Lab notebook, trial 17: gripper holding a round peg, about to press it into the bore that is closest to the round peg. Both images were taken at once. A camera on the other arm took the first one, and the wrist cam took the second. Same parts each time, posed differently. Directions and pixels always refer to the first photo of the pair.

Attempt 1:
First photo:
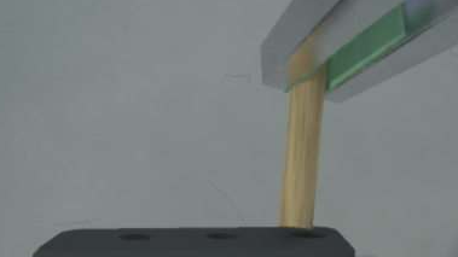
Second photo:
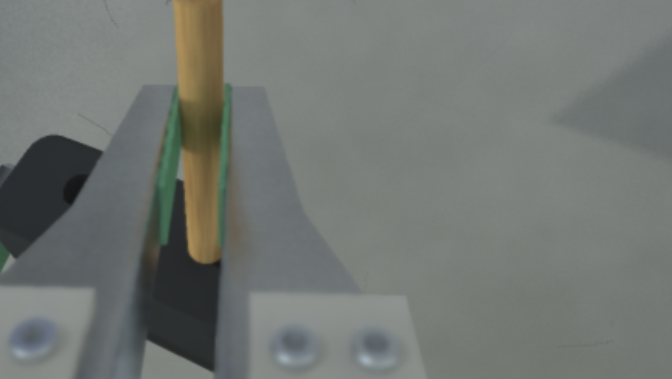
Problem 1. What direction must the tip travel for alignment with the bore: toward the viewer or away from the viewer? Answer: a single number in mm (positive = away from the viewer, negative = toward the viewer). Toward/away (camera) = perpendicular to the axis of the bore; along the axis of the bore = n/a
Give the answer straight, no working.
2
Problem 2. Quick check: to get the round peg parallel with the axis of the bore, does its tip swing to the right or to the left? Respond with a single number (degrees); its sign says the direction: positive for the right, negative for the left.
5
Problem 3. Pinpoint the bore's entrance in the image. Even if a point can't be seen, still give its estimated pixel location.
(309, 234)
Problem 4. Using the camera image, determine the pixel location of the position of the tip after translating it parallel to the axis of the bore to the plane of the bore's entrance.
(295, 236)

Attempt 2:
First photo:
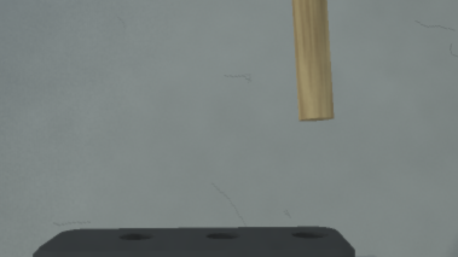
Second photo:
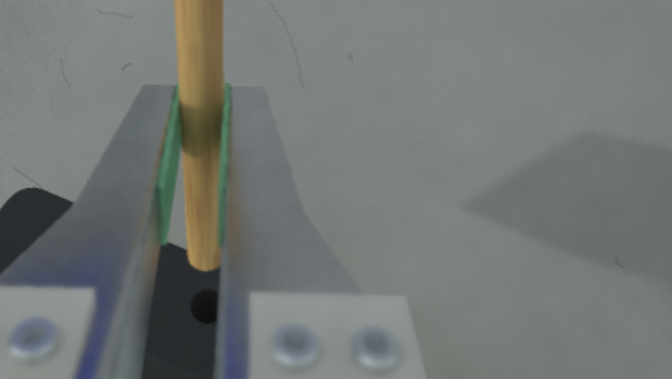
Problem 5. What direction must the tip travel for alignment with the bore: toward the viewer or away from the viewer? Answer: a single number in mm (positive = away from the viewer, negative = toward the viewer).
2
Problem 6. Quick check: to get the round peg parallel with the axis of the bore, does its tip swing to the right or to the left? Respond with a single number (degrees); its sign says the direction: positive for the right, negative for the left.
-4
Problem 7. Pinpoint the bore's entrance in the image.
(309, 234)
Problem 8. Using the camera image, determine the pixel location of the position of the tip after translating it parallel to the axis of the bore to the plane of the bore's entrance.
(316, 236)

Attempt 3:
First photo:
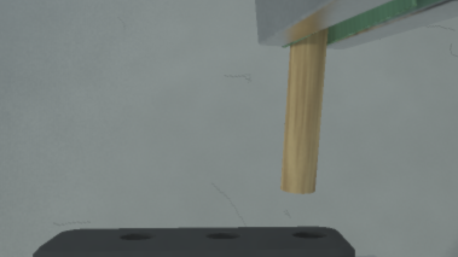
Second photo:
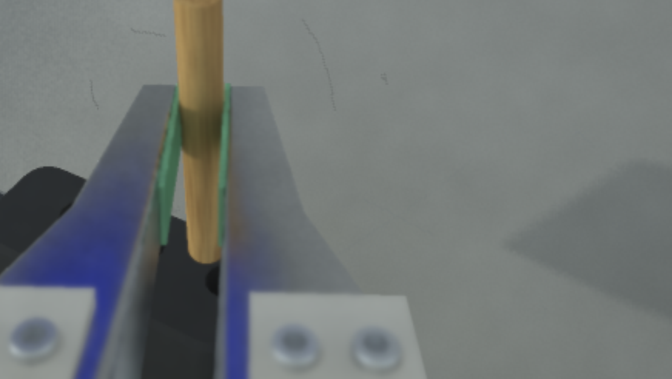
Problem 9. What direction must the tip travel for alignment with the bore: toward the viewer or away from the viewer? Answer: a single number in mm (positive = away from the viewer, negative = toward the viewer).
2
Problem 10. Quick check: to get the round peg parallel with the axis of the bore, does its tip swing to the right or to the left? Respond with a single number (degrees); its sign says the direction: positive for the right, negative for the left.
4
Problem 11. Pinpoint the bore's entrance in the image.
(309, 234)
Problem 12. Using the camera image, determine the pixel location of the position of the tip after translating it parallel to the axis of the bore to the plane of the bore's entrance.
(297, 236)

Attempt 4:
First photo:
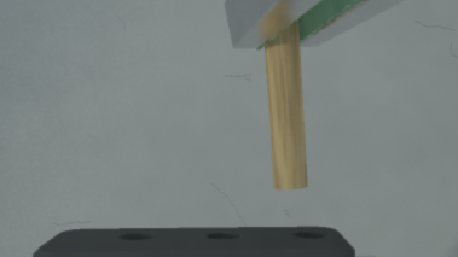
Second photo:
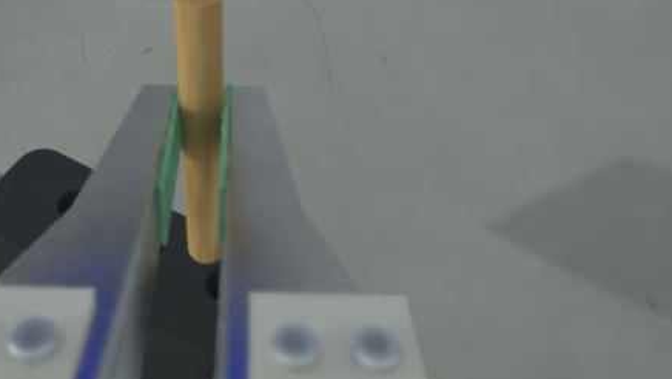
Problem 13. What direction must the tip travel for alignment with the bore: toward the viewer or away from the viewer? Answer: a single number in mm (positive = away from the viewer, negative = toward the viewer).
1
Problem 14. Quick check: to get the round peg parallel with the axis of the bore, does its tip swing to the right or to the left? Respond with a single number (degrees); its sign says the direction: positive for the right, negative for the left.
-3
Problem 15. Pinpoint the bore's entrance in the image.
(309, 234)
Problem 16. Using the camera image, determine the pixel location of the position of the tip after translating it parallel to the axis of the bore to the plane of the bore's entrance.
(290, 235)
